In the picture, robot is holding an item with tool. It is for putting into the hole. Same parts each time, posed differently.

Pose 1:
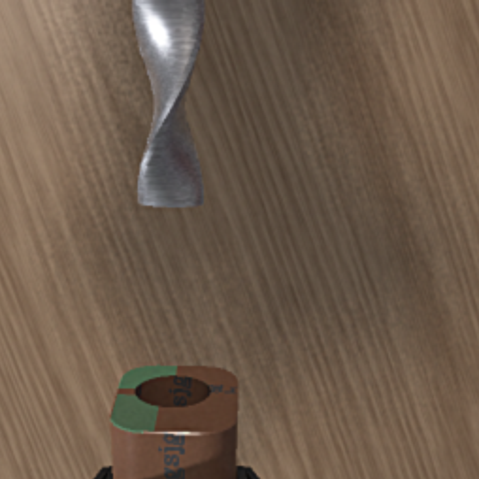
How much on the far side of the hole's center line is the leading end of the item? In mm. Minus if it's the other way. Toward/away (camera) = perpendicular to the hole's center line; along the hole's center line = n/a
0.0

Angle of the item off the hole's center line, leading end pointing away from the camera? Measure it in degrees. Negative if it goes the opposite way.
0

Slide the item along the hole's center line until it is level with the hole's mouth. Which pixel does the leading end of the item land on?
[172, 391]

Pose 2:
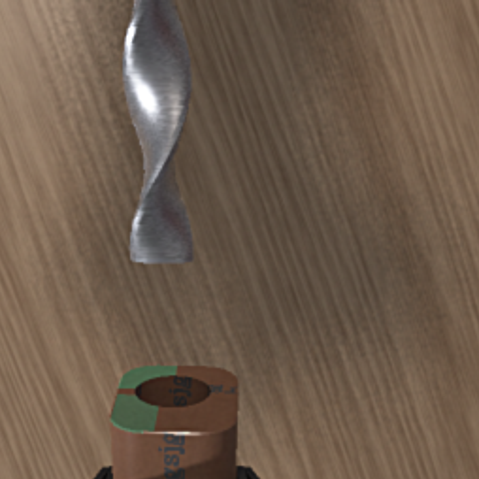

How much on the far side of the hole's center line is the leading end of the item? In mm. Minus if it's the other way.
1.0

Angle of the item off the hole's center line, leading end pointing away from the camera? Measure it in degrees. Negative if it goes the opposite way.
-4

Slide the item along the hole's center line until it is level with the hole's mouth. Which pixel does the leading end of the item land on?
[164, 388]

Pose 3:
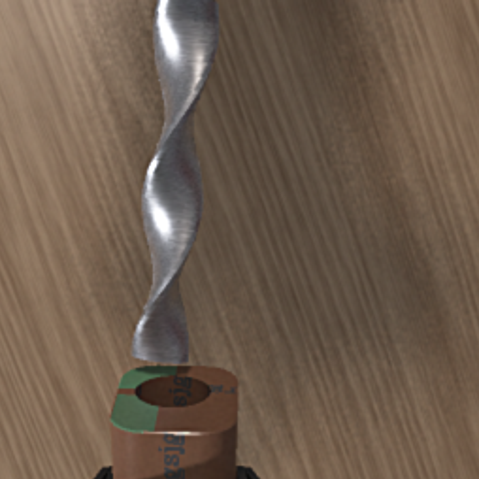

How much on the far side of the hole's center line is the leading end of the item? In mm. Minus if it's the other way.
8.0

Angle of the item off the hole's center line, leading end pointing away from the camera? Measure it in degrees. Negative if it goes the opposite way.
-5

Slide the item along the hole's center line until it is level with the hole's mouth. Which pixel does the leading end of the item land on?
[159, 374]

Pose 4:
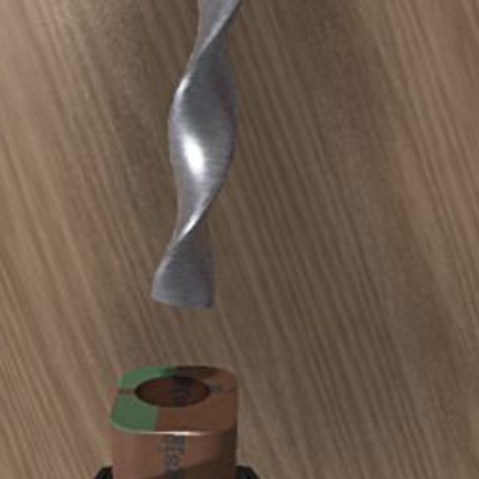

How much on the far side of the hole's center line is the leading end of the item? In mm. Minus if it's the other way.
-3.2

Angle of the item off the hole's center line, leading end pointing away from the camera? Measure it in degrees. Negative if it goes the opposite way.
4

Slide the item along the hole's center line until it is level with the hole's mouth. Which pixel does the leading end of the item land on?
[182, 398]

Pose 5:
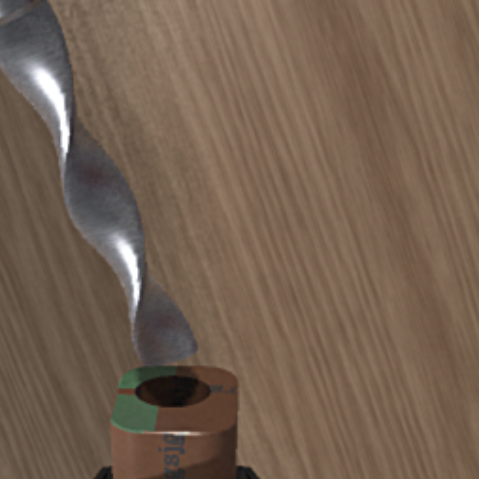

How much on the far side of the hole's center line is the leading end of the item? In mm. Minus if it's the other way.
1.6

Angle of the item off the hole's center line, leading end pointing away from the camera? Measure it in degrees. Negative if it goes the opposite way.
9

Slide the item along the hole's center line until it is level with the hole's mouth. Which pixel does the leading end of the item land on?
[170, 387]

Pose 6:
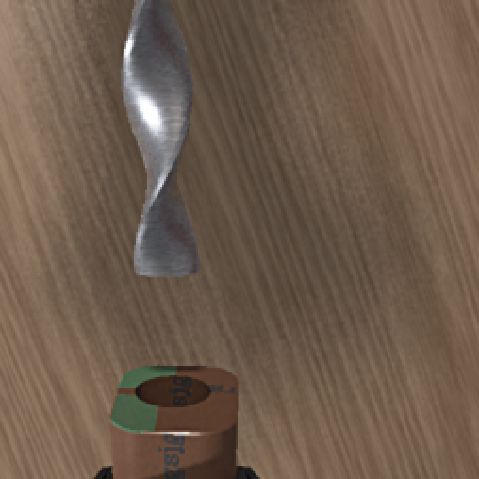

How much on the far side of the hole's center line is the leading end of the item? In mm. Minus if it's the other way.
-2.7

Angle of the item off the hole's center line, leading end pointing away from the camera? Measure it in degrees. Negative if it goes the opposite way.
-2

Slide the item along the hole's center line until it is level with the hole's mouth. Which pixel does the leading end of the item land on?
[168, 397]

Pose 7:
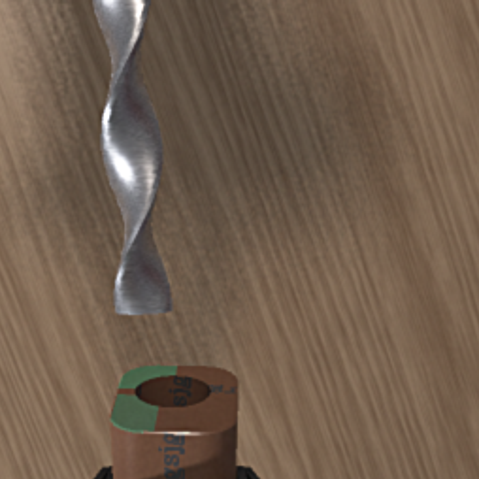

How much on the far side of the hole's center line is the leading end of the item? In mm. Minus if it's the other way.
12.3

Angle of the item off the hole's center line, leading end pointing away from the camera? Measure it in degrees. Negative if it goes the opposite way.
-8

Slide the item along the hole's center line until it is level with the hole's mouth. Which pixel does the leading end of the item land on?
[145, 366]

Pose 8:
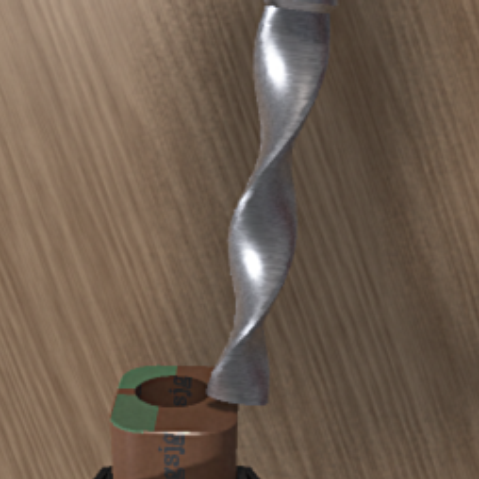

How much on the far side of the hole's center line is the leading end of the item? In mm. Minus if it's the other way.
-8.3

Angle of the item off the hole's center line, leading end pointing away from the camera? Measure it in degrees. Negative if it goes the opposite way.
-1

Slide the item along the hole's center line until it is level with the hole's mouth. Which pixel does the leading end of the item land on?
[236, 410]
